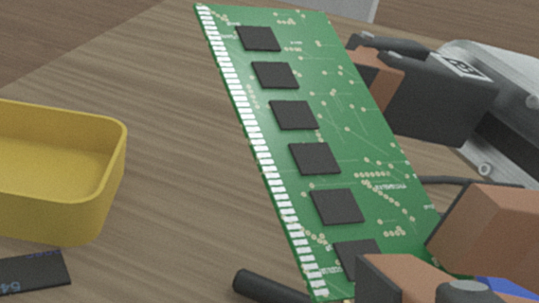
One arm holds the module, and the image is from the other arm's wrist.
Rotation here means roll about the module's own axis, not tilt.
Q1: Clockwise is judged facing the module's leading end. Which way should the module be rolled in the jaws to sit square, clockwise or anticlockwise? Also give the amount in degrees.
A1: 18.8 degrees anticlockwise
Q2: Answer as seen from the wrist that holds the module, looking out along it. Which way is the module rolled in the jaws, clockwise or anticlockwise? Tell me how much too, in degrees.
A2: 18.8 degrees anticlockwise
